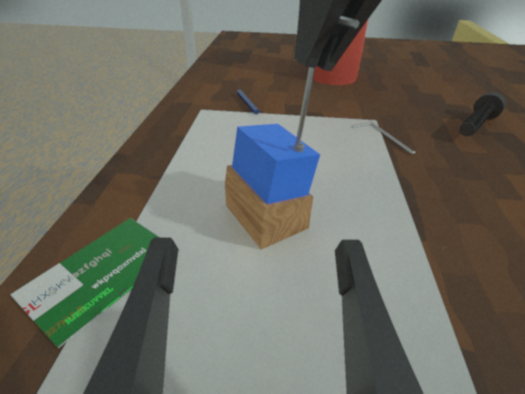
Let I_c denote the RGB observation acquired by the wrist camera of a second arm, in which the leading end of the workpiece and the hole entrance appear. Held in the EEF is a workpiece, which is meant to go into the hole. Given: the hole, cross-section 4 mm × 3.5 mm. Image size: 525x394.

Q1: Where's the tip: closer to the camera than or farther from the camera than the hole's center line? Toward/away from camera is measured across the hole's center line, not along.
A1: Closer

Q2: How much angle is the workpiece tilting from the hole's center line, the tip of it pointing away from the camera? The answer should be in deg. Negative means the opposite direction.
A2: +1

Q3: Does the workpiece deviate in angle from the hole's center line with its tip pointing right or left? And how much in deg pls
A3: 3° right

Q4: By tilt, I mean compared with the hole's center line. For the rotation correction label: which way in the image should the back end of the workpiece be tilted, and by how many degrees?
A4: Right, 3°

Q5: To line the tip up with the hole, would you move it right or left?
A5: Right

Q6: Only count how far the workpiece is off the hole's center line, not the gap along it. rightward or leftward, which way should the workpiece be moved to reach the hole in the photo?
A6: rightward

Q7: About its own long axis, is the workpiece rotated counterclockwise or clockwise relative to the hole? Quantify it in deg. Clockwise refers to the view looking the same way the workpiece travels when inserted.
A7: Unclear from this view: somewhere between 22° clockwise and 67° counterclockwise. A closer look or another angle would help.
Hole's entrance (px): (299, 144)
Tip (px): (297, 145)
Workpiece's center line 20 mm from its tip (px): (303, 113)
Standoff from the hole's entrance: 1.8 mm
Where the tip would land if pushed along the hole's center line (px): (296, 147)
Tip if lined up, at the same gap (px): (300, 141)
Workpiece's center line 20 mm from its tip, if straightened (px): (305, 114)
